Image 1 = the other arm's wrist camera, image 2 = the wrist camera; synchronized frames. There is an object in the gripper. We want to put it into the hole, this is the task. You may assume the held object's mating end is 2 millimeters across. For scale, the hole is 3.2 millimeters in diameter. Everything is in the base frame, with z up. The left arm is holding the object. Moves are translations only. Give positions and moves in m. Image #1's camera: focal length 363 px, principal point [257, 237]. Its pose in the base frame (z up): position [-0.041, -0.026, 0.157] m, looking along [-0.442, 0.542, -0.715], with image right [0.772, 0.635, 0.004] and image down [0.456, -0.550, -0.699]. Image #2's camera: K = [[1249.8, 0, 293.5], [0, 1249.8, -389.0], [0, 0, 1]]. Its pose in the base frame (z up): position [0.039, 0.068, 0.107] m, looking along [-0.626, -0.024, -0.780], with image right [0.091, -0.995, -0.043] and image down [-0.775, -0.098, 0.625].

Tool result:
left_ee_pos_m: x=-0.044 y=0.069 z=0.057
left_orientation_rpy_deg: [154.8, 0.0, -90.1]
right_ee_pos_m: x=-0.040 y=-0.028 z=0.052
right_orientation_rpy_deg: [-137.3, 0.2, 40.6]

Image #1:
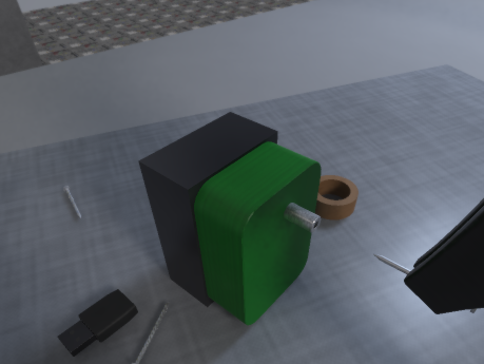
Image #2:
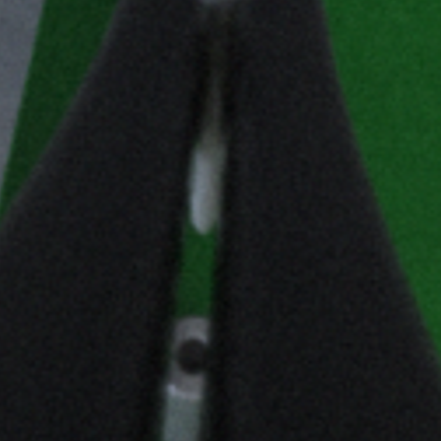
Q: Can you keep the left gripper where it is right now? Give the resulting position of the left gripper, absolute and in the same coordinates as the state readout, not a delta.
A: x=-0.044 y=0.069 z=0.057

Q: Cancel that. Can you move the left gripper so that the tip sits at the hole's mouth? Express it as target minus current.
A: x=-0.024 y=0.000 z=0.000
